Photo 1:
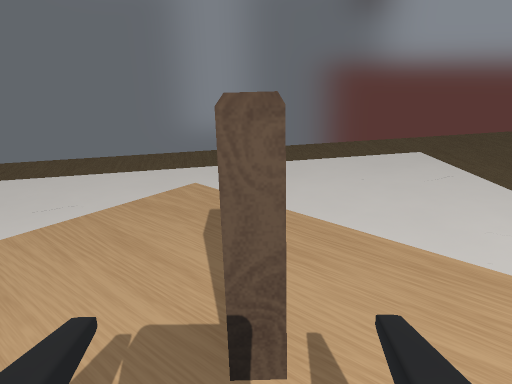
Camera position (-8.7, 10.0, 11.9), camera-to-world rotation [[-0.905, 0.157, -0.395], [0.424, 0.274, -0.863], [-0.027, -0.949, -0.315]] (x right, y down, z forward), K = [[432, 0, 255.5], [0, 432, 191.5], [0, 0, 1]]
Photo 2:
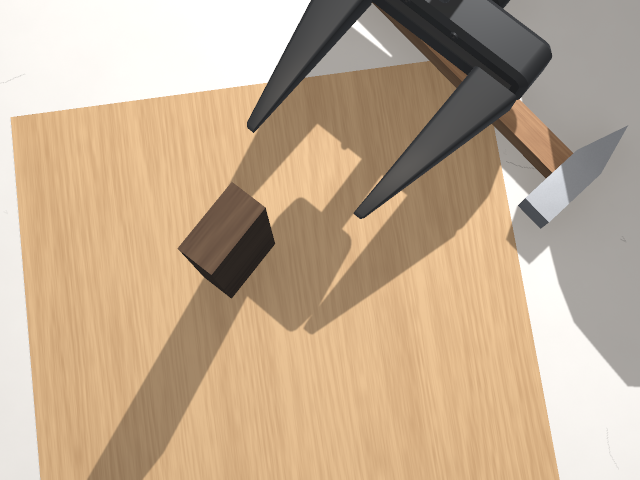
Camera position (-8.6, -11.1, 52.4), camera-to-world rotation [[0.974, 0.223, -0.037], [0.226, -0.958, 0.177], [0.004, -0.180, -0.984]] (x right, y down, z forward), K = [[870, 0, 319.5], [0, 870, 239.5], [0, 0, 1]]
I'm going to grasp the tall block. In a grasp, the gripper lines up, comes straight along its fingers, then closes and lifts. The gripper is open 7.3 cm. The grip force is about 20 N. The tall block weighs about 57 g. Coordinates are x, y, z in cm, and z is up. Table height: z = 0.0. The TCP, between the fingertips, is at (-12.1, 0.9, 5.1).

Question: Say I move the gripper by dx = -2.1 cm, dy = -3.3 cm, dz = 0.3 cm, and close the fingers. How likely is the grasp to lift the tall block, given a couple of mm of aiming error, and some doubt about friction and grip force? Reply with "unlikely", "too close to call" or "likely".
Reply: too close to call

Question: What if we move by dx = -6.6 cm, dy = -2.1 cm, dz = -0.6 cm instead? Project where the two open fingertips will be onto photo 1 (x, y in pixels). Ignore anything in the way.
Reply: (278, 255) and (478, 252)

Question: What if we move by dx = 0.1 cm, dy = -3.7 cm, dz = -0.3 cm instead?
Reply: (84, 271) and (299, 269)

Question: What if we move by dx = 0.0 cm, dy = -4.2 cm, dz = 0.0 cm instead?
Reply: (84, 257) and (293, 254)

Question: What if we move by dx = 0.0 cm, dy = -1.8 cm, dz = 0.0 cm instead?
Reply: (90, 290) and (335, 288)

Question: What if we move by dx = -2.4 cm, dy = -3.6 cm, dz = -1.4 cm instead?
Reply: (160, 283) and (360, 281)

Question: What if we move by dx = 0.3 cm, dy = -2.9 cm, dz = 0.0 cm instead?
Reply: (77, 276) and (306, 274)

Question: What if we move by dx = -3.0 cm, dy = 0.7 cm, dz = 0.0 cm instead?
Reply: (213, 305) and (480, 303)
